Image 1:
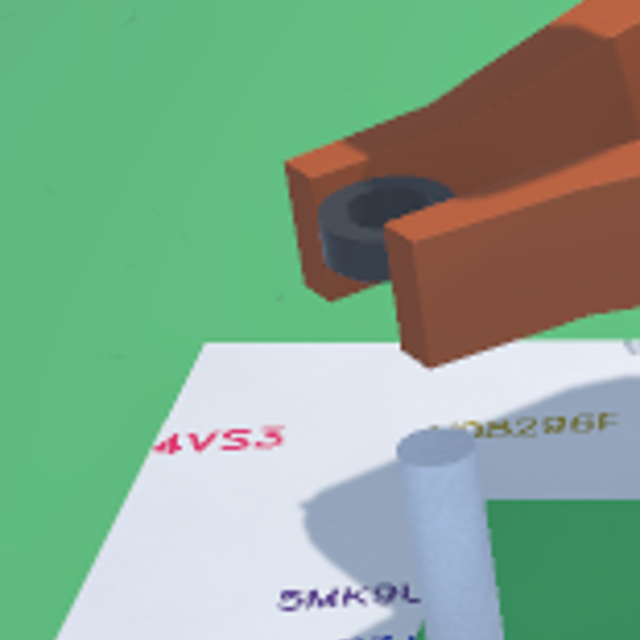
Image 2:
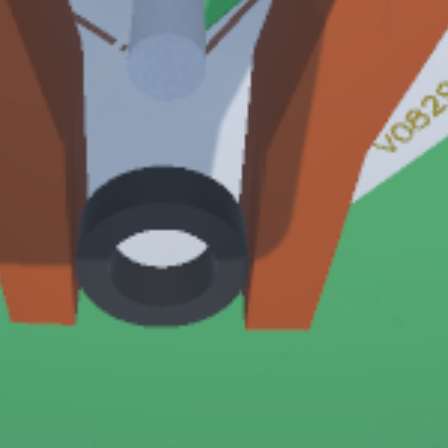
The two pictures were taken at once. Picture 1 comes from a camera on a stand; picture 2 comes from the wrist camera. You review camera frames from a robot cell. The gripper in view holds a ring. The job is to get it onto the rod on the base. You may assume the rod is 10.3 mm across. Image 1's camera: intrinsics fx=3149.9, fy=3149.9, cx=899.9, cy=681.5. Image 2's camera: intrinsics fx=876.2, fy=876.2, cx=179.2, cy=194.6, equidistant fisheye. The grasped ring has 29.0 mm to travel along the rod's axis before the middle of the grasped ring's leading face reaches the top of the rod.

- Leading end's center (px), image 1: [393, 250]
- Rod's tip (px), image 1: [436, 446]
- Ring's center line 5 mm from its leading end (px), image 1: [388, 214]
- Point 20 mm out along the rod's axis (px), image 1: [415, 310]
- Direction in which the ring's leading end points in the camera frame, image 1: [0.03, 0.81, 0.59]
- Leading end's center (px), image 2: [162, 229]
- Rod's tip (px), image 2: [166, 67]
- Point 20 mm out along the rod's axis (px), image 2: [163, 162]
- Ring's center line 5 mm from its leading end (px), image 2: [162, 263]
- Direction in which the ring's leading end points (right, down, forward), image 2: [-0.02, -0.64, 0.77]
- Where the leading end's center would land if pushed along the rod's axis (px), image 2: [166, 79]
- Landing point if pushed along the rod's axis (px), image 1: [424, 451]

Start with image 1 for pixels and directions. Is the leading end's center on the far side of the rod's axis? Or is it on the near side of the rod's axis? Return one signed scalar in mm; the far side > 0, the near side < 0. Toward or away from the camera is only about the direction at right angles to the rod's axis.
-1

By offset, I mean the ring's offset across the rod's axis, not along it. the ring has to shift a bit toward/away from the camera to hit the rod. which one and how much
away, 1 mm

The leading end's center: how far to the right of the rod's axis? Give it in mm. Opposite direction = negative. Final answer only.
-2

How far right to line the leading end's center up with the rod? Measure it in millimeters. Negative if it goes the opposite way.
+2

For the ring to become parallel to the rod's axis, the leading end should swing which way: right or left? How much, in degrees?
Right, 1°

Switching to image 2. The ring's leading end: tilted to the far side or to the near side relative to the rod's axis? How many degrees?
0°
